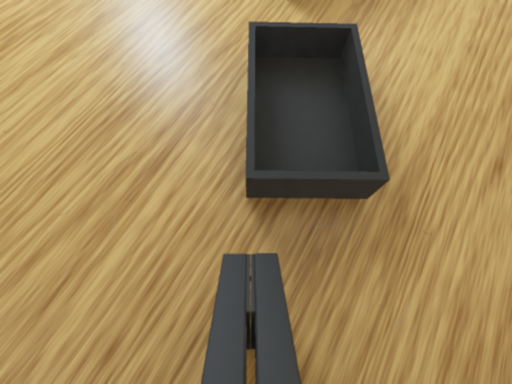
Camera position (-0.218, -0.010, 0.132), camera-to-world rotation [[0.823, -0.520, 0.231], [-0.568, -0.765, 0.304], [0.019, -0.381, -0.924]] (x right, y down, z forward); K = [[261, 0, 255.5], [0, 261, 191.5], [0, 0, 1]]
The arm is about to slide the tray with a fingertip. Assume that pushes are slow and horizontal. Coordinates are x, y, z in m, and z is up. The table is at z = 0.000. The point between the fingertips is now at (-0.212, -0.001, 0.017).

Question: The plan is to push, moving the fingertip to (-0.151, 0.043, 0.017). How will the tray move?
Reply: It slides along with almost no turn.

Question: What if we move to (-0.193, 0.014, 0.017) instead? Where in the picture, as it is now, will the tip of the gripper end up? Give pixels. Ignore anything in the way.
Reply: (266, 218)

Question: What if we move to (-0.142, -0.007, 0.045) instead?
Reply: (411, 167)

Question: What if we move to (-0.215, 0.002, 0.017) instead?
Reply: (239, 271)

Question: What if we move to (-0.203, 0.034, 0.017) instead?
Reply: (224, 196)

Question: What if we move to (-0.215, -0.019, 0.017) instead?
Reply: (267, 314)
